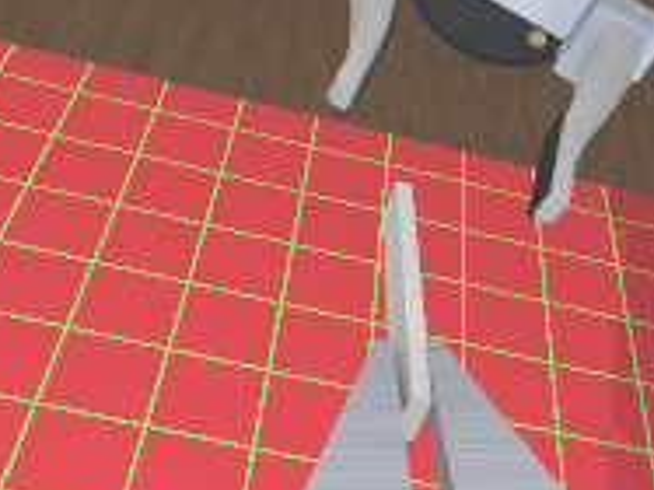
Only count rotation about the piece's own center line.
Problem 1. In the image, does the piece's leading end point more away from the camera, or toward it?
away
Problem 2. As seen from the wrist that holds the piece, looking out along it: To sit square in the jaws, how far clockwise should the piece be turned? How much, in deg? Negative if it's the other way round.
-20
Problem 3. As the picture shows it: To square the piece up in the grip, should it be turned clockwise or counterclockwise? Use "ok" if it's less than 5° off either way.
counterclockwise
